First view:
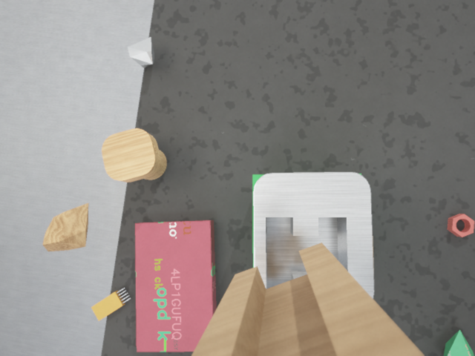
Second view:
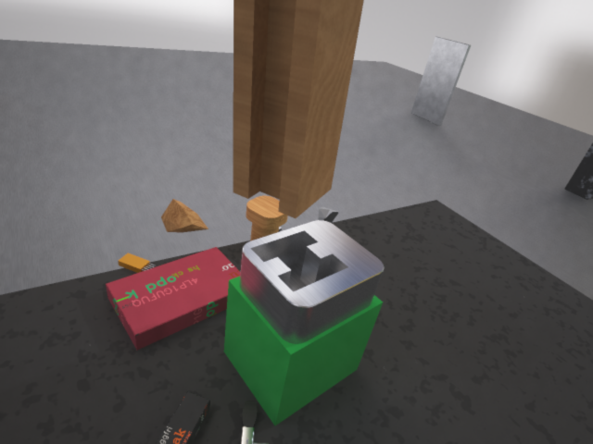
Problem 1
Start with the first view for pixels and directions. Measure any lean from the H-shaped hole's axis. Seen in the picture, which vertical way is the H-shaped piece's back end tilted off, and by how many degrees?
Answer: Down, 3°
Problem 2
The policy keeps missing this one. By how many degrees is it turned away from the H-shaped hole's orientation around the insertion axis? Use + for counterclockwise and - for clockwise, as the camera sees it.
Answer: 21°
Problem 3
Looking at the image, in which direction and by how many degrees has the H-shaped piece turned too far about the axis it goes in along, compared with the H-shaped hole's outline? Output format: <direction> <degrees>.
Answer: counterclockwise 21
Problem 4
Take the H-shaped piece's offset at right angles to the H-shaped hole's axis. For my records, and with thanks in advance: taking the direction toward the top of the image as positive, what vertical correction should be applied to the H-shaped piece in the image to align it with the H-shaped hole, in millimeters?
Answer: +13.3 mm
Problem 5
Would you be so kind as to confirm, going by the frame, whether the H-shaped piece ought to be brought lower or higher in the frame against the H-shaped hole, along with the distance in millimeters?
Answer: Higher, 13.3 mm
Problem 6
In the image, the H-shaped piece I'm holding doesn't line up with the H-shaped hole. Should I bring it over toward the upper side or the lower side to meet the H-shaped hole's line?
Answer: upper
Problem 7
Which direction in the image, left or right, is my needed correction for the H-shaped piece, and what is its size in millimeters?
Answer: Right, 9.2 mm
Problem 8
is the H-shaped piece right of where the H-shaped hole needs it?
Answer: no
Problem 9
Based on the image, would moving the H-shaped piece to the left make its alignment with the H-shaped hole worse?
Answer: Yes
